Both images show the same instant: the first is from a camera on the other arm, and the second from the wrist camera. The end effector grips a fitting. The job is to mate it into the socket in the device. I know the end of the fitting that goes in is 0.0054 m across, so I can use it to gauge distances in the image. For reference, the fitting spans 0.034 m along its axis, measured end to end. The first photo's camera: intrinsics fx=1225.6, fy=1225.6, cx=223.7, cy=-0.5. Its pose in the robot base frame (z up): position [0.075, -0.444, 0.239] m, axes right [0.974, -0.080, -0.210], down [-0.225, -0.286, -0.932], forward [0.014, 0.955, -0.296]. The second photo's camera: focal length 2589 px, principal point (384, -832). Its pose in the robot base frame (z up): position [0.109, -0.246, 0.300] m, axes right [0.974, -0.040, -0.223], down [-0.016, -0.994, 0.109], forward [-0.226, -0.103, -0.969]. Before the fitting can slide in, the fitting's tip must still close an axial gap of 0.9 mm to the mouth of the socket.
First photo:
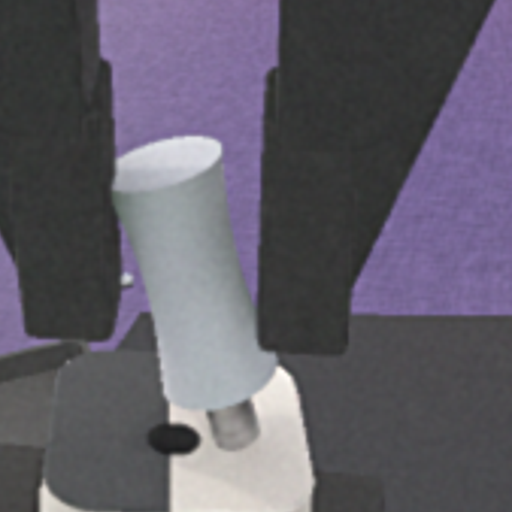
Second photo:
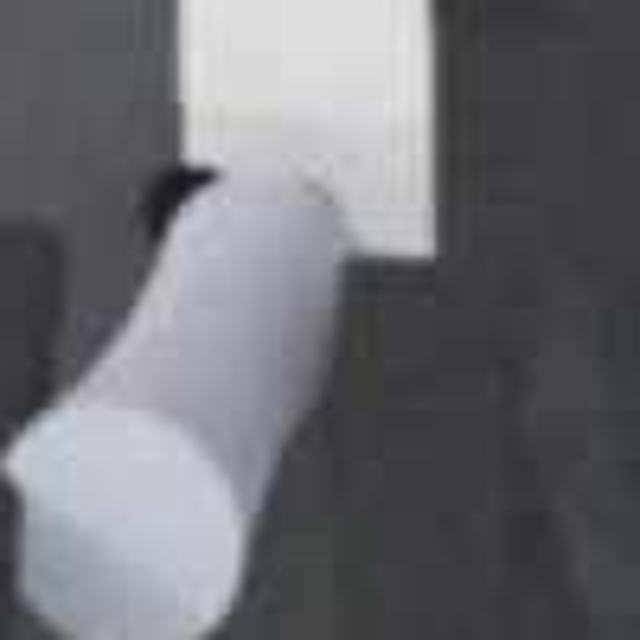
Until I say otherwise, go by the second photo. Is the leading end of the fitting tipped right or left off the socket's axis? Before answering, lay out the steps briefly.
Leading end at (306, 219)
30 mm back along its center line: (142, 489)
If it were straight, that would be at (326, 518)
The difference has a component of 183.9 px left
At about 19.79 px/mm, that's 183.9 / 19.79 = 9.3 mm
Its back end leans asin(9.3 / 30) = 18° that way, so its leading end points right
Final answer: right
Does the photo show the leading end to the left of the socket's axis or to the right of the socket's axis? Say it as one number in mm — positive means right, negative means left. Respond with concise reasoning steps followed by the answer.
Leading end at (306, 219), socket at (192, 209)
Gap along the axis ≈ 0.9 mm
Pushed straight in, it lands at (305, 211)
Its miss has a component of 113.4 px right
Scale that way ≈ 16.09 px/mm
Offset = 113.4 / 16.09 = 7.0 mm
Final answer: 7.0
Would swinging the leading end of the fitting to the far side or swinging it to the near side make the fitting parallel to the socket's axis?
near side
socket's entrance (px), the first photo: (174, 439)
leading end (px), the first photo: (237, 436)
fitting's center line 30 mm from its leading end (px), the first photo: (170, 194)
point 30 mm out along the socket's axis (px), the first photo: (192, 193)
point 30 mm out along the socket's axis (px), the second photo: (186, 505)
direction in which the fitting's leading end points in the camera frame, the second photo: [0.25, -0.07, 0.97]
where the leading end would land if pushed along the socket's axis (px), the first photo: (237, 443)
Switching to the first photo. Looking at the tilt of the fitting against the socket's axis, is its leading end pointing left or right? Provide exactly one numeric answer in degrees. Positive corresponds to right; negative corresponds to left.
18
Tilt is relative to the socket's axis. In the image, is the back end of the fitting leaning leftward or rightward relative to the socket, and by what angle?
Leftward, 18°
